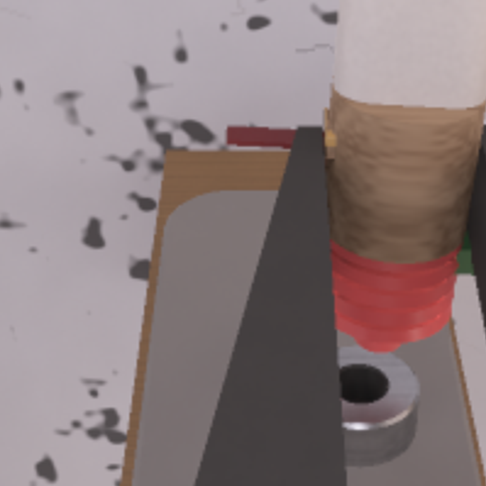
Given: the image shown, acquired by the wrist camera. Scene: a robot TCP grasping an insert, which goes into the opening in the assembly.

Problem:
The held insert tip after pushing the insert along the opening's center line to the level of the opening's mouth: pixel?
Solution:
x=375, y=381
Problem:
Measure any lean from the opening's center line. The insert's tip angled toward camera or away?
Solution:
toward
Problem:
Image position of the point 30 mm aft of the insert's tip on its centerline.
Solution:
x=409, y=92
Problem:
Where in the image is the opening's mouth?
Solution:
x=359, y=383
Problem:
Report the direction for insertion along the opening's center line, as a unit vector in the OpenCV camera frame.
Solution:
[-0.05, 0.84, 0.55]
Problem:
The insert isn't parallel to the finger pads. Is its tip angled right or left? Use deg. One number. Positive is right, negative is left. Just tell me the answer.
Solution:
-4.0
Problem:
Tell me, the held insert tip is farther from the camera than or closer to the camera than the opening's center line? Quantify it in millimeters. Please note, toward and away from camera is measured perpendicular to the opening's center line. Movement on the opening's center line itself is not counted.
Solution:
0 mm
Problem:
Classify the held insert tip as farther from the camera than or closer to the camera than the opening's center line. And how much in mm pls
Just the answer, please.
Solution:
0 mm
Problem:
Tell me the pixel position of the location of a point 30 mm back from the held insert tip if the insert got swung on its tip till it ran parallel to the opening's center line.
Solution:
x=396, y=97
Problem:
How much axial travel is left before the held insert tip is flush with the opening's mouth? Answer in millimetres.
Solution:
6 mm
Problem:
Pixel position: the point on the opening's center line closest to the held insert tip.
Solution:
x=362, y=339
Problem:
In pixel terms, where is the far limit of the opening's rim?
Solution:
x=361, y=365
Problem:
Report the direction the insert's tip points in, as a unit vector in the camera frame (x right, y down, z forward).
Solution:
[-0.10, 0.86, 0.51]
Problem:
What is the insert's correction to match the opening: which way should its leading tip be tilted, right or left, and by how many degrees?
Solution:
Right, 2.3 degrees
